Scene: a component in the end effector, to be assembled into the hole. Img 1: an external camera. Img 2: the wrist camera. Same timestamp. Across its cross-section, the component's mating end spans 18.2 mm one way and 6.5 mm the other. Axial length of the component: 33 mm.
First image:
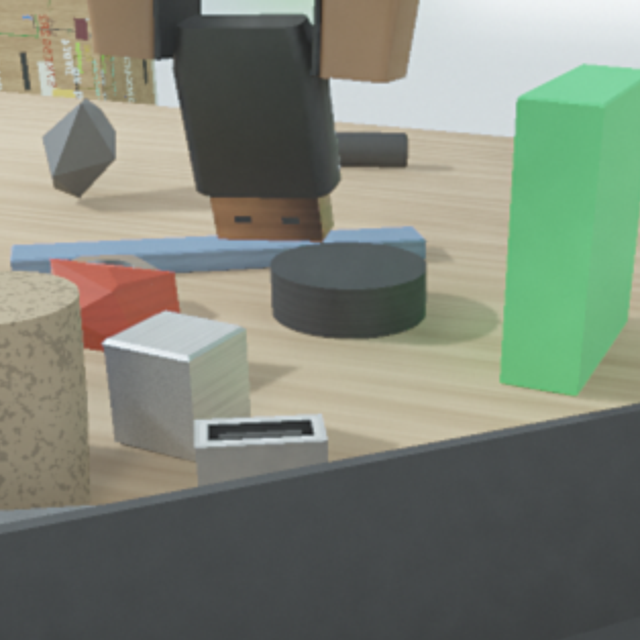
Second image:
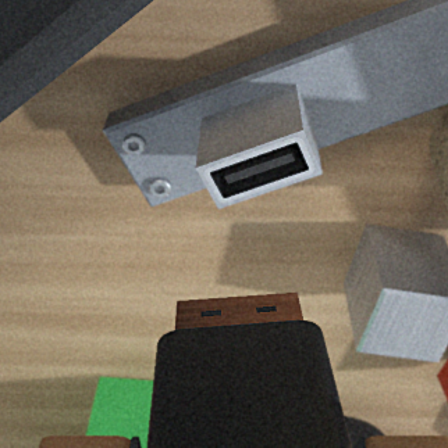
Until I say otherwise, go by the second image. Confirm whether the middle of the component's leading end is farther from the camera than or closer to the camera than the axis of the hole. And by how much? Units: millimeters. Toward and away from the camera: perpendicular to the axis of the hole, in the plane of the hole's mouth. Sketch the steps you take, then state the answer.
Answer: The second image: leading end at (238, 313), hole at (259, 171)
The first image: leading end at (276, 233), hole at (260, 430)
Let g be the gap along the axis, d the offset away from the second image's camera, and s the offset to the right in the second image
s ≈ -3.9 mm
In the second image it looks 21.5 mm out along the axis: 0.57 g + 0.82 d + 0.02 s = 21.5
In the first image it looks 32.2 mm out along the axis: 0.9 g + 0.4 d + 0.15 s = 32.2
Solving: g = 35.8 mm, d = 1.4 mm
So: farther, 1.4 mm
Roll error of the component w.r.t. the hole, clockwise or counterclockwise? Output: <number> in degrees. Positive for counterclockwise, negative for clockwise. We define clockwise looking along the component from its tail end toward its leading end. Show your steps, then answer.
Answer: Across its leading end, its midline runs from (177, 317) to (297, 308)
Matched to the hole, that would run from (183, 335) to (293, 291)
So it's rolled about 21° clockwise
So: -21
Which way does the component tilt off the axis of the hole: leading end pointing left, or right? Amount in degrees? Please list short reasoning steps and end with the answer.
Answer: Leading end at (238, 313)
20 mm back along its center line: (246, 419)
If it were straight, that would be at (236, 436)
The difference has a component of 10.2 px right
At about 8.12 px/mm, that's 10.2 / 8.12 = 1.3 mm
Its tail end leans asin(1.3 / 20) = 4° that way, so its leading end points left
So: left, 4 deg
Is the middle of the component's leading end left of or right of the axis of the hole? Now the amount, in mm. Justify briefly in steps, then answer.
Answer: Leading end at (238, 313), hole at (259, 171)
Gap along the axis ≈ 35.7 mm
Pushed straight in, it lands at (240, 177)
Its miss has a component of 19.3 px left
Scale that way ≈ 4.98 px/mm
Offset = 19.3 / 4.98 = 3.9 mm
So: left, 3.9 mm
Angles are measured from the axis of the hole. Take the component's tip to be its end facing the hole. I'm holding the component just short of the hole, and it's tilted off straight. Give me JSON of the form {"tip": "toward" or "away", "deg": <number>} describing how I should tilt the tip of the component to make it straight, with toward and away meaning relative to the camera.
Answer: {"tip": "toward", "deg": 9}
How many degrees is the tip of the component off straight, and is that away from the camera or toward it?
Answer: 9°, away from the camera
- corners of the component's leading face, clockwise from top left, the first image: (230, 224), (334, 226), (324, 243), (217, 240)
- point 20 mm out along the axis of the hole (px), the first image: (255, 324)
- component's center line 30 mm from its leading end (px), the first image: (246, 44)
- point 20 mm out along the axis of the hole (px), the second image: (261, 237)
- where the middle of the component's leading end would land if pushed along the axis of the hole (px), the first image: (283, 429)
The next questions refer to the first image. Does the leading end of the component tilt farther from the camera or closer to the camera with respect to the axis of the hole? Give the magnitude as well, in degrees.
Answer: farther, 7 deg
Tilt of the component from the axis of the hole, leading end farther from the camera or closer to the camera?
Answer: farther
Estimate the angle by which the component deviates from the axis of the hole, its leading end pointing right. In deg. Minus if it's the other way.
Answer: 6
